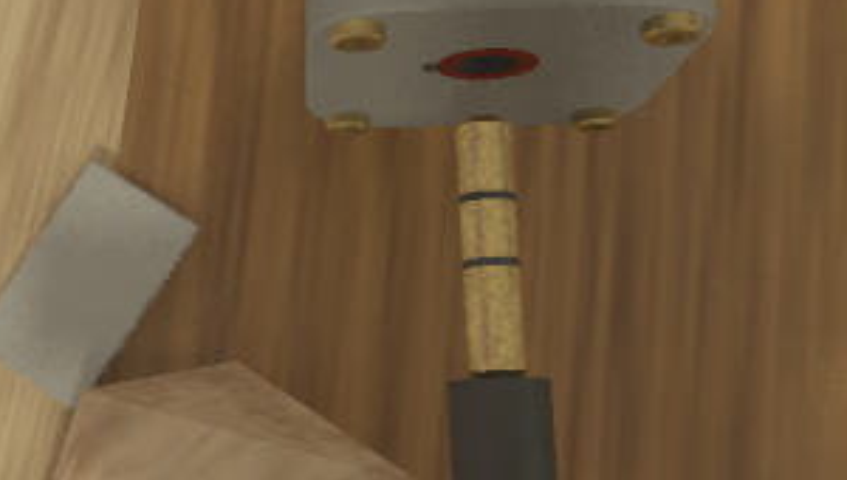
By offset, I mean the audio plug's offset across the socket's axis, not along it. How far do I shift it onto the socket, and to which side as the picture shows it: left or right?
0.7 mm to the right

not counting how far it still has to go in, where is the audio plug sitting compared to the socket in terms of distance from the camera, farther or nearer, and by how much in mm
farther, 2.1 mm

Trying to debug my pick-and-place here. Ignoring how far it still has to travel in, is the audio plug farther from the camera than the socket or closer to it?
Farther
